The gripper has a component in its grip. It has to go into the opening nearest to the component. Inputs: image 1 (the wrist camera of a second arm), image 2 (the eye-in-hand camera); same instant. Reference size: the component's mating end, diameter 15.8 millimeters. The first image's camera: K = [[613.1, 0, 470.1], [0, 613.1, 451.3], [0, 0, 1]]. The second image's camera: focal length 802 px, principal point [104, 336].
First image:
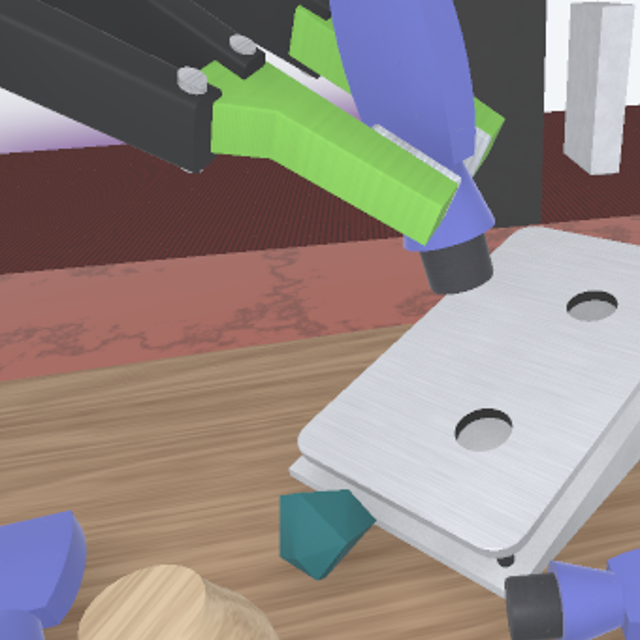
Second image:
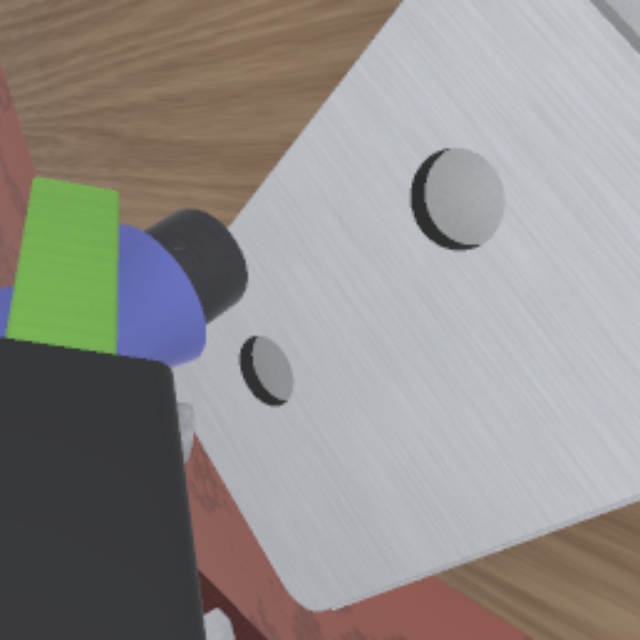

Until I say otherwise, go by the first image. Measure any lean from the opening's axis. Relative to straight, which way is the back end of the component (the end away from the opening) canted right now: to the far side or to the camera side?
Far side
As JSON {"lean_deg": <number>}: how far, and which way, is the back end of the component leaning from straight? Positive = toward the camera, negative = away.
{"lean_deg": -14}
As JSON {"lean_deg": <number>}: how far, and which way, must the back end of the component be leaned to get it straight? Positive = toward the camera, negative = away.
{"lean_deg": 14}
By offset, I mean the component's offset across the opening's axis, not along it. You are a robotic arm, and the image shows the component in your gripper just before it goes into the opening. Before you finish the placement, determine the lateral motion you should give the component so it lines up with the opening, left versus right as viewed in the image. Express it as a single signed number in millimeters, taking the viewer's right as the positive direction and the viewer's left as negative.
-4 mm
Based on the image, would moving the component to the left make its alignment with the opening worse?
No
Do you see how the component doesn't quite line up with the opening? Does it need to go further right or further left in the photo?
It needs to go further left.
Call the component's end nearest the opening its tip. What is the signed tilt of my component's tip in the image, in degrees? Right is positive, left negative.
2°
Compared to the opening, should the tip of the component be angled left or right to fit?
Left.
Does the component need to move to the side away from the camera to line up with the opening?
Yes
